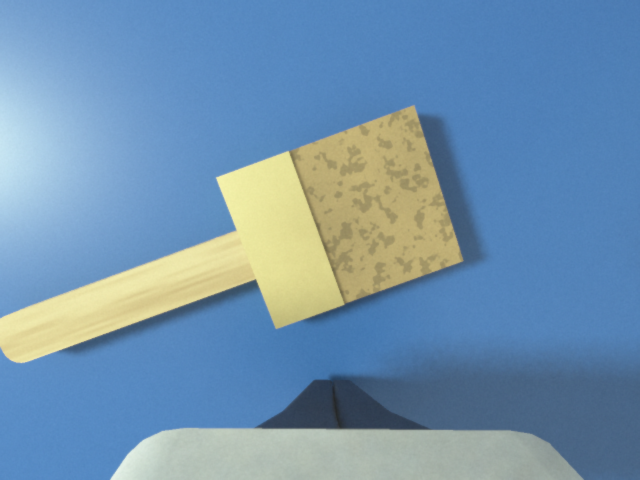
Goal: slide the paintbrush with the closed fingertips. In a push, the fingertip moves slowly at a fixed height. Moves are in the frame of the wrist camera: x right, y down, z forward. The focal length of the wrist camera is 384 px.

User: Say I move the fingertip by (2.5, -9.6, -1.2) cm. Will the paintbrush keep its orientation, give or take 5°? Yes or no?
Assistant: No

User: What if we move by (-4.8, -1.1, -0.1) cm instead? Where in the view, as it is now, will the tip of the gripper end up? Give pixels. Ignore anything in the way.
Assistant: (207, 371)

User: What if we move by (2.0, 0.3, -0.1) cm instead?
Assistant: (383, 407)

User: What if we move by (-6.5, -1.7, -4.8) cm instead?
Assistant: (91, 411)
